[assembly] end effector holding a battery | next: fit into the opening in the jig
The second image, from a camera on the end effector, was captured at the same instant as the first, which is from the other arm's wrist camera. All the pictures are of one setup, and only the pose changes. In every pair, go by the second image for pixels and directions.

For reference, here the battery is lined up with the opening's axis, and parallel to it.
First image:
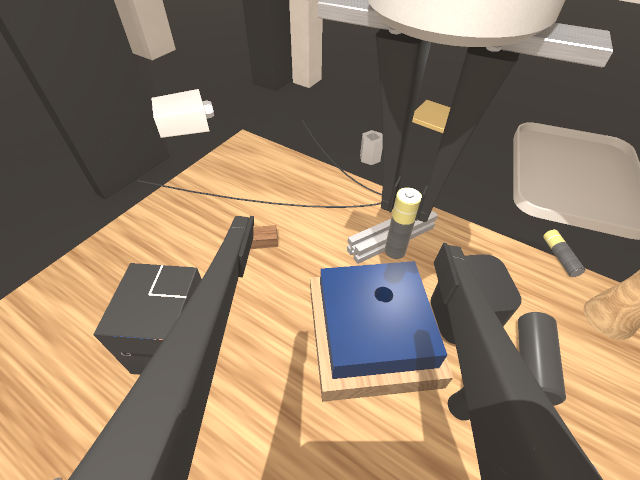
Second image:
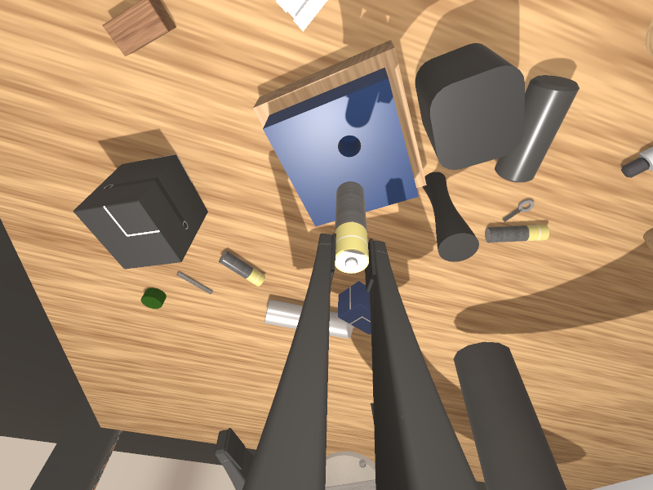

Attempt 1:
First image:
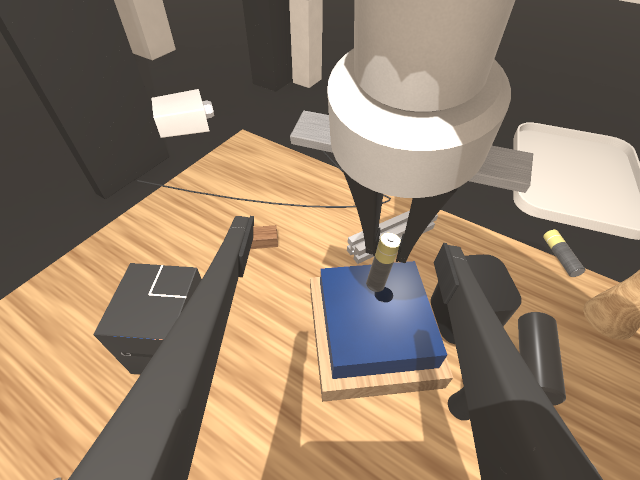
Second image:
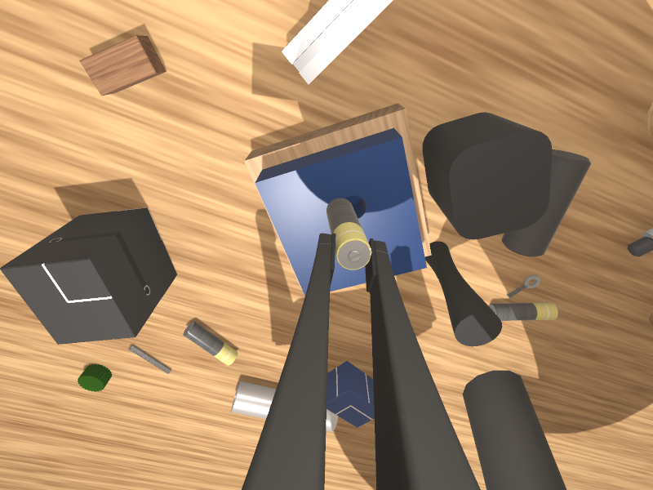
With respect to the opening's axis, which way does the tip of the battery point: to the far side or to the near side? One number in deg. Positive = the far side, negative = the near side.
+3.1
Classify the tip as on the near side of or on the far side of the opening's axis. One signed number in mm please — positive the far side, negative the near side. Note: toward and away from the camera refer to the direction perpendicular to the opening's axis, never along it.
-3.4
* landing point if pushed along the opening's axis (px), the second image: x=339, y=204
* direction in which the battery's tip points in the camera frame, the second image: [-0.08, -0.45, 0.89]

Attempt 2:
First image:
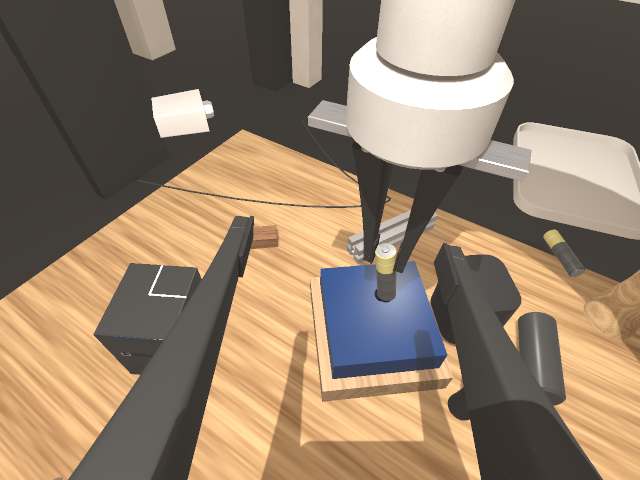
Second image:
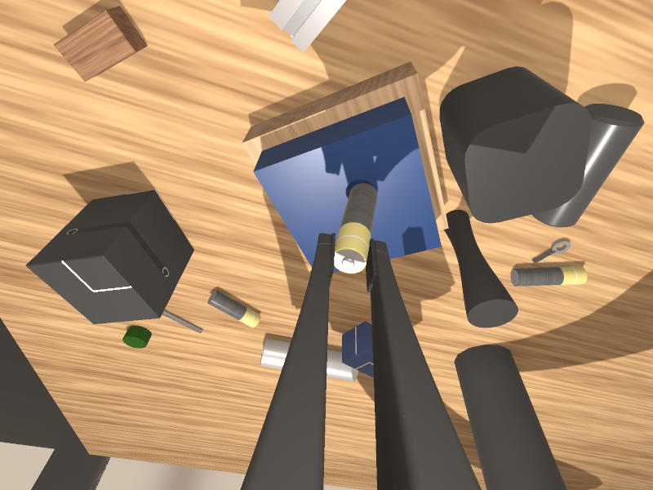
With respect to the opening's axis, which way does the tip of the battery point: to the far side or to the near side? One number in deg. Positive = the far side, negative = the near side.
+1.8
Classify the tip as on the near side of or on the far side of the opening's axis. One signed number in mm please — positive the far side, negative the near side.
+0.5
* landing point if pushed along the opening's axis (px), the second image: x=363, y=192
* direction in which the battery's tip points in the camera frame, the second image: [0.21, -0.65, 0.73]

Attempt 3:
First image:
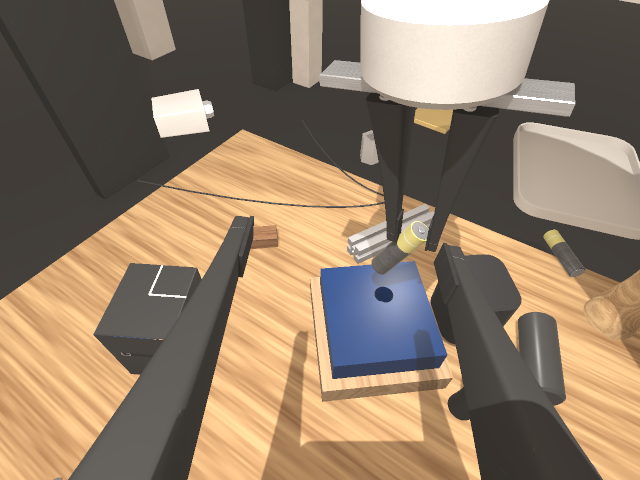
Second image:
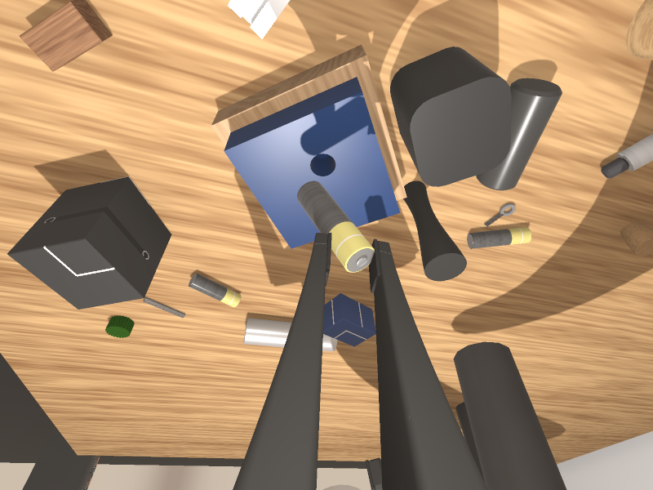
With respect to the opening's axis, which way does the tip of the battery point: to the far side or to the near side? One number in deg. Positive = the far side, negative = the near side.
-2.9
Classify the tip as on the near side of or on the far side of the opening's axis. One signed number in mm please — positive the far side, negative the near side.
-2.9
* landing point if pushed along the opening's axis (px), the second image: x=309, y=161
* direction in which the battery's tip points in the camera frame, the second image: [-0.45, -0.65, 0.62]

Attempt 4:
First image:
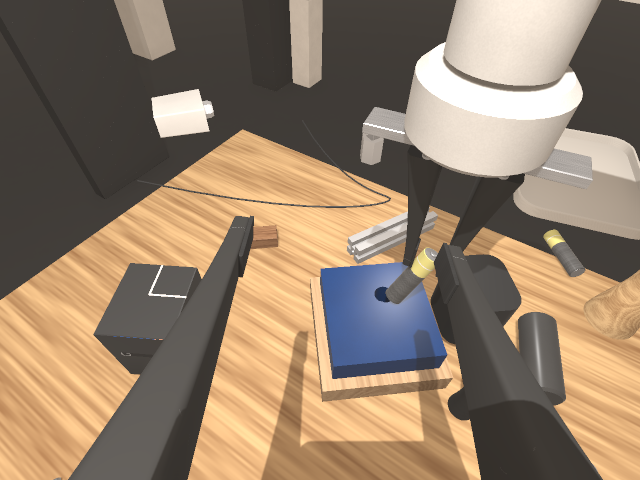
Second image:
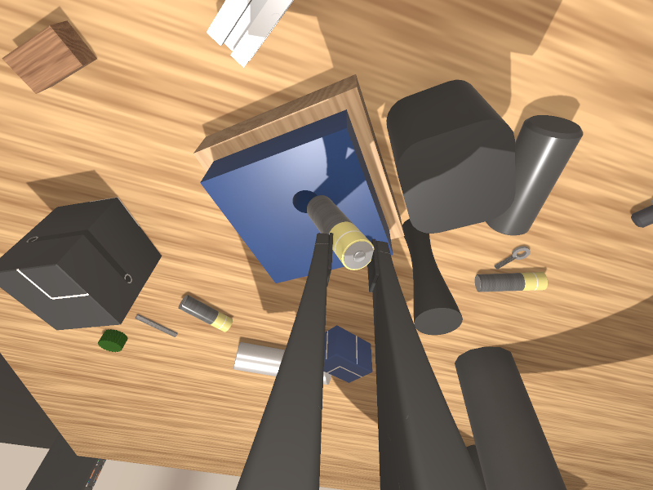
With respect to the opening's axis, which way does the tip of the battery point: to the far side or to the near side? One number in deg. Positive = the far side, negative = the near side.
+15.1
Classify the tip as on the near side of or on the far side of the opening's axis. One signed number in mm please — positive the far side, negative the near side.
+0.5
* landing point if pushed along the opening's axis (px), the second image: x=319, y=204
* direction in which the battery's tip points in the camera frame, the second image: [-0.33, -0.47, 0.82]
